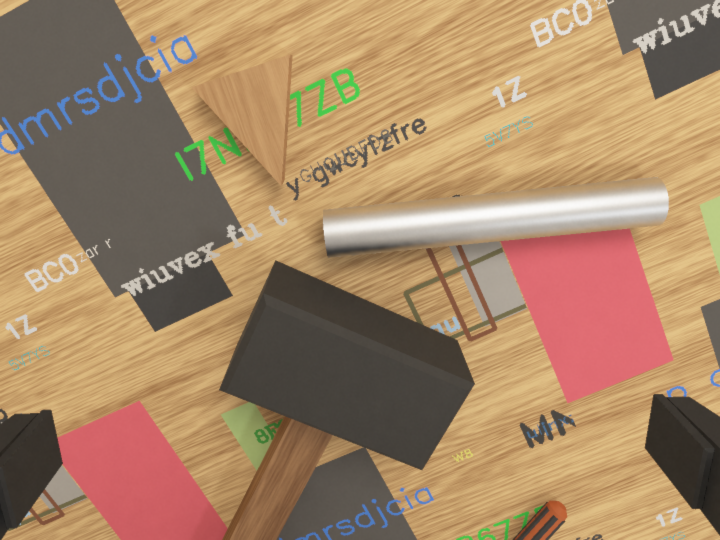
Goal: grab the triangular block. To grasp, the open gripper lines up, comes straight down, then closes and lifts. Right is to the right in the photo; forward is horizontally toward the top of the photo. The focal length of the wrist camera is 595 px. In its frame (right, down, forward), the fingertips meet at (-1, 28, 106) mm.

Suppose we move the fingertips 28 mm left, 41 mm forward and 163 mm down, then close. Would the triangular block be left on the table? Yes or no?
Yes

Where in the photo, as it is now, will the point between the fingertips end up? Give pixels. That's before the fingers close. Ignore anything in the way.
(282, 116)

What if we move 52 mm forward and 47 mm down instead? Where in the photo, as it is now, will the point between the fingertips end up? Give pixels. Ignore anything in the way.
(351, 109)
